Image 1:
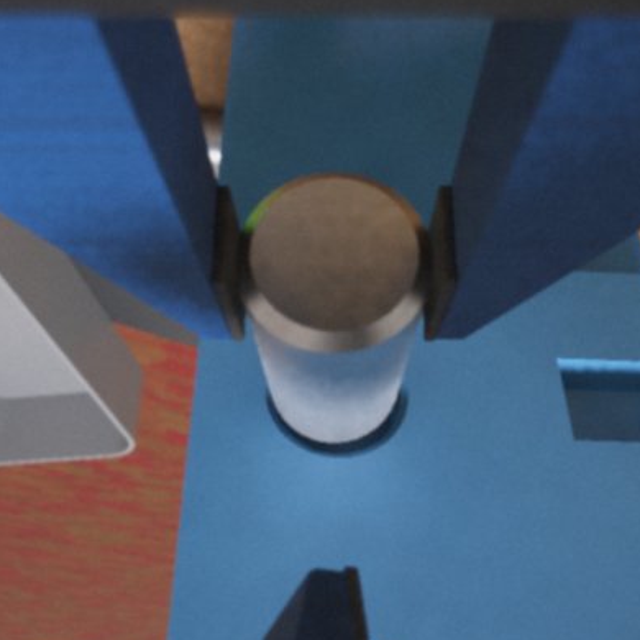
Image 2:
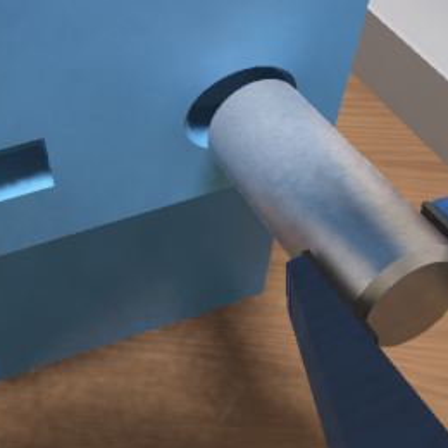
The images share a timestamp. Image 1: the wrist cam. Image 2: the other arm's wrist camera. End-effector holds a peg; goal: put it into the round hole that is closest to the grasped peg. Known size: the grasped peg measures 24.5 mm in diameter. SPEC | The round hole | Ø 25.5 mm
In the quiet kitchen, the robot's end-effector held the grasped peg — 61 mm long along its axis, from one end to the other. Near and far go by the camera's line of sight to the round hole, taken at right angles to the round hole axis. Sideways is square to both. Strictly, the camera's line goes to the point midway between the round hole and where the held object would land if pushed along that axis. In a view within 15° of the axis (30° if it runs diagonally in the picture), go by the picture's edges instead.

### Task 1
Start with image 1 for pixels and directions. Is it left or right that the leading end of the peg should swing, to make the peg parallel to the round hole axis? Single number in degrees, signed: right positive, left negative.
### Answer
-2

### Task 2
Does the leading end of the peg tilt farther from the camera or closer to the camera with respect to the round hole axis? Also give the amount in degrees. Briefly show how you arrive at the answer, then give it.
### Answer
If it were straight, the peg would be seen about 30° from end-on
It's seen about 15° from end-on
Its back end leans 30 - 15 = 15° closer to the camera, so its leading end points farther from the camera
So: Farther, 15 degrees
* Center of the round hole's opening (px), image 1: (337, 391)
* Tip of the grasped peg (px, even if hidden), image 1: (334, 380)
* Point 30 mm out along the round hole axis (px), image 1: (352, 303)
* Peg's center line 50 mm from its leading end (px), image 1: (334, 284)
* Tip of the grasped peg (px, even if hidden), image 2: (251, 120)
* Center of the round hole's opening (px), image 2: (241, 109)
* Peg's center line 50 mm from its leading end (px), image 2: (378, 265)
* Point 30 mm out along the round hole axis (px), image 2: (294, 212)
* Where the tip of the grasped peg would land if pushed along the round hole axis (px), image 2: (244, 108)
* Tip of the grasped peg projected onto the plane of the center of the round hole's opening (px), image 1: (332, 390)

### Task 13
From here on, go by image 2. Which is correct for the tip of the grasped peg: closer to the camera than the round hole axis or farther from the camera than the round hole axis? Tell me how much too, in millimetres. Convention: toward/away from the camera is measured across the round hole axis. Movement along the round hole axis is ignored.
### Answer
Farther, 0.3 mm
